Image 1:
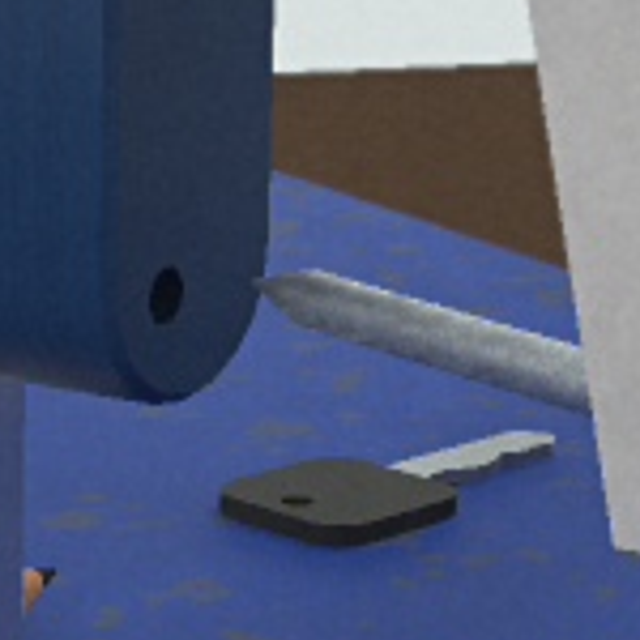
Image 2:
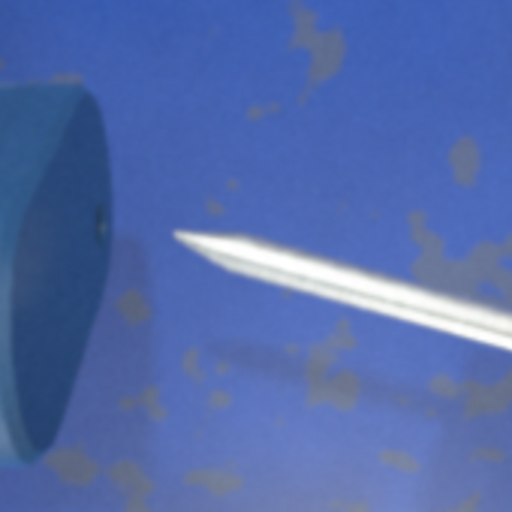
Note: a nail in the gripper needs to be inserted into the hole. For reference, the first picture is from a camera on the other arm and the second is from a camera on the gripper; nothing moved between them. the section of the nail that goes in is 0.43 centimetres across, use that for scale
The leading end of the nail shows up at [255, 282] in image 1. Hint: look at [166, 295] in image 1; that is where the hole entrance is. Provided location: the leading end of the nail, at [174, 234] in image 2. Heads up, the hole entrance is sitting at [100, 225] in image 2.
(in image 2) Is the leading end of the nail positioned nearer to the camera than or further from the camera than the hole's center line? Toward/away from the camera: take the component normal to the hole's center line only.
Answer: Nearer
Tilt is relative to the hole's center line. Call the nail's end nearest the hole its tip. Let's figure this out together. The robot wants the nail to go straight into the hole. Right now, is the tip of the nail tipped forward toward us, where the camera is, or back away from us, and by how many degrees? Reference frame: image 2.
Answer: Forward toward us, 10 degrees.
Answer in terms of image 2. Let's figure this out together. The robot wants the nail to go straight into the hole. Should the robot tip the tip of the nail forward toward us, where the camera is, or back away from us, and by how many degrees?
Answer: Back away from us, 10 degrees.
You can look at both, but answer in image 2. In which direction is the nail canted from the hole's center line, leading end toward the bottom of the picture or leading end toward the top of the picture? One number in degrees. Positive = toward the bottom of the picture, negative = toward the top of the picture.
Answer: -17
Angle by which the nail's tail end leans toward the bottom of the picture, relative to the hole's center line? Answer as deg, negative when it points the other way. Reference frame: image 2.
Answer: +17
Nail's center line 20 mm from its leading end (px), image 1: [431, 335]
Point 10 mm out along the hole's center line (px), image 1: [277, 312]
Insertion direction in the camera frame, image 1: [-0.91, -0.11, 0.39]
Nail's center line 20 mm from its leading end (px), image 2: [356, 285]
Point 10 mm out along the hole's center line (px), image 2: [196, 223]
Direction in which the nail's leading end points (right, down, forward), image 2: [-0.94, -0.28, -0.21]
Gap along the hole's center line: 8.0 mm
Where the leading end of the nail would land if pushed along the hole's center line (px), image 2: [97, 235]
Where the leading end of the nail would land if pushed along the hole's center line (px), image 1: [166, 268]
